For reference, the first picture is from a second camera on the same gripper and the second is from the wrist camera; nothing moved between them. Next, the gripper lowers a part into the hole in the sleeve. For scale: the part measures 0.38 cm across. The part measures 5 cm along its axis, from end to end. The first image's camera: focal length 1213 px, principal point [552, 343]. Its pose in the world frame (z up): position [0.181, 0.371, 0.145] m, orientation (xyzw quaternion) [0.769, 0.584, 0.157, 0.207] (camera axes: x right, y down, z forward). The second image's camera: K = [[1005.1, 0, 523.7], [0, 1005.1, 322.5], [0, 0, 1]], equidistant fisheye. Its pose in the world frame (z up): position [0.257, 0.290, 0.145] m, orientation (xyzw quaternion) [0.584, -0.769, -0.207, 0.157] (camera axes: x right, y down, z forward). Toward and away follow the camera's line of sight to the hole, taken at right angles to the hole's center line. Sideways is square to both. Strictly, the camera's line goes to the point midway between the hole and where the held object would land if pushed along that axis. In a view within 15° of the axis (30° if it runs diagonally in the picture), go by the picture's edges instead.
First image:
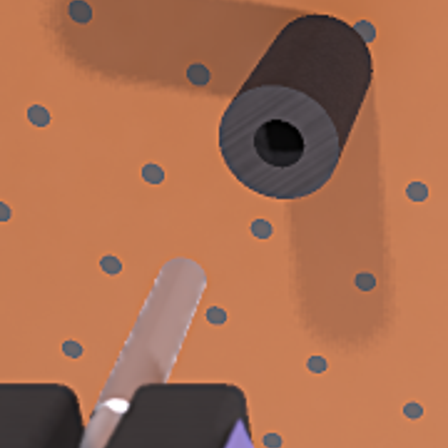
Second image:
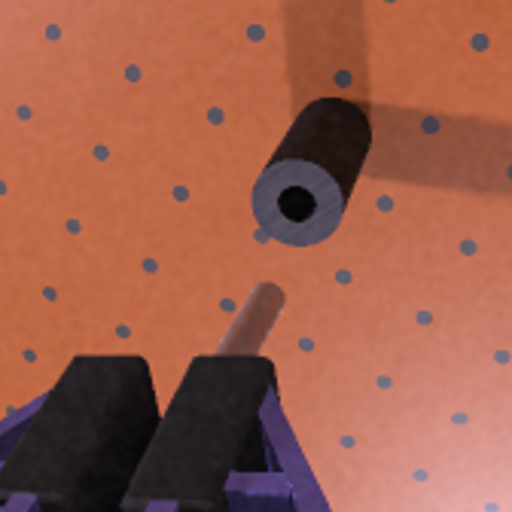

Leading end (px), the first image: [184, 276]
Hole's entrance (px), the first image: [279, 143]
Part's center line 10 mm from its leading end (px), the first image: [158, 335]
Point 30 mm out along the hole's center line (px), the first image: [207, 275]
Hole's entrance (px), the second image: [296, 204]
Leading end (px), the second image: [269, 295]
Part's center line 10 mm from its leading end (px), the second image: [241, 345]
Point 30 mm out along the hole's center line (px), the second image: [240, 318]
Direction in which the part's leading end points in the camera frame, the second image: [0.06, -0.50, 0.86]
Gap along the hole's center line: 27.4 mm
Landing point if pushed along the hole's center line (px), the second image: [316, 194]
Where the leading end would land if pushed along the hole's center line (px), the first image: [253, 156]
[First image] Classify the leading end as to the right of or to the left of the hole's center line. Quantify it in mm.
1.6 mm left
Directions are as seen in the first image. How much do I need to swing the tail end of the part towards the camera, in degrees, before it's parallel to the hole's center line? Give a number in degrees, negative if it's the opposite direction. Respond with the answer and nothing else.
-2
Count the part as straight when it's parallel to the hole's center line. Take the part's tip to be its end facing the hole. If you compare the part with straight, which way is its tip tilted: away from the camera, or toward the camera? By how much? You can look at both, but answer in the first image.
Away from the camera, 2 degrees
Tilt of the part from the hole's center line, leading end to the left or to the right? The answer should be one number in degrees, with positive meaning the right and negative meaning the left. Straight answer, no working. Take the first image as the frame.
-3
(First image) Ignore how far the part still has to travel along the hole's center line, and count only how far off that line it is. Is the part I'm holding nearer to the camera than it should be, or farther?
It's farther than it should be.
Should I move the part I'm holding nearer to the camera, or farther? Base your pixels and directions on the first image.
I should move it nearer.
